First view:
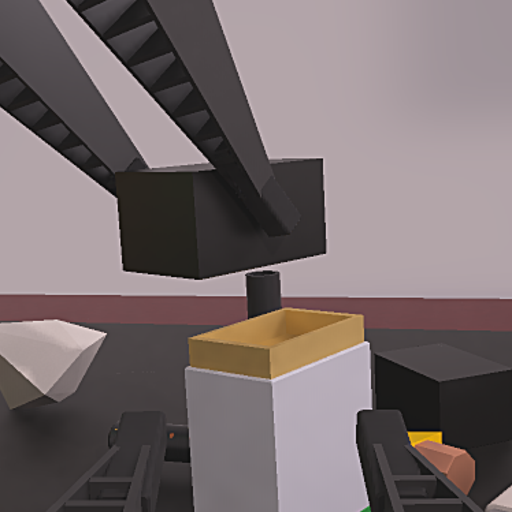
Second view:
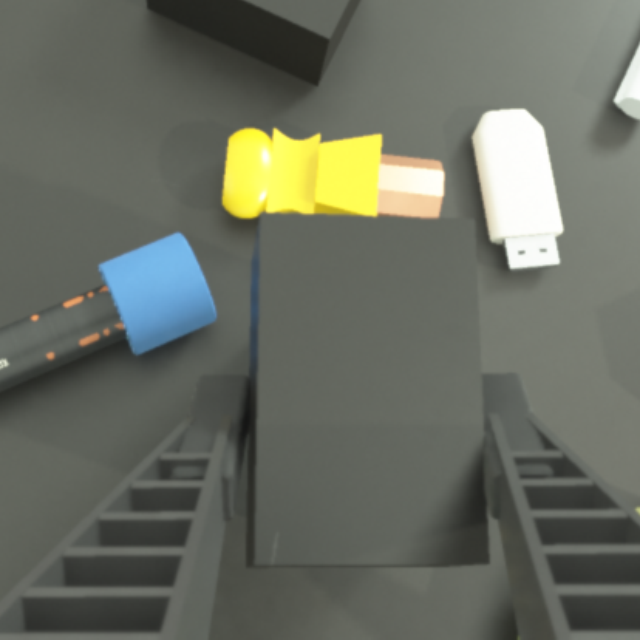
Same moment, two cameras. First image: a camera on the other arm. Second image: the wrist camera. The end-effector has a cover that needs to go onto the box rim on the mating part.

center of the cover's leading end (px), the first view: [226, 262]
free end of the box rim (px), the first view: [278, 326]
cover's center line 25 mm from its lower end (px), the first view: [221, 181]
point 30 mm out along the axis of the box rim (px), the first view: [273, 231]
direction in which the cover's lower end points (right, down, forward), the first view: [0.06, 0.98, 0.17]
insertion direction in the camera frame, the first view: [0.06, 0.98, 0.17]
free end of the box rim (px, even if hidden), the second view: [383, 373]
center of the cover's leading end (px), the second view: [346, 410]
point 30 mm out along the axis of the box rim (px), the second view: [411, 343]
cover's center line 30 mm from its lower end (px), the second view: [371, 381]
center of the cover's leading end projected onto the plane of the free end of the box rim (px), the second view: [332, 425]
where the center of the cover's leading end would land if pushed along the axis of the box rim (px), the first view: [230, 329]
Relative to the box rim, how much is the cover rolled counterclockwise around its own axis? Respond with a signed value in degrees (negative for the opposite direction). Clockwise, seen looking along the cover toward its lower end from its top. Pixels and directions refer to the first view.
-7
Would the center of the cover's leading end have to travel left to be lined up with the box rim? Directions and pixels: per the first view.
no
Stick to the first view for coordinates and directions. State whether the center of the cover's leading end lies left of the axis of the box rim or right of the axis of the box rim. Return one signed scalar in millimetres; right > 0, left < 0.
-15
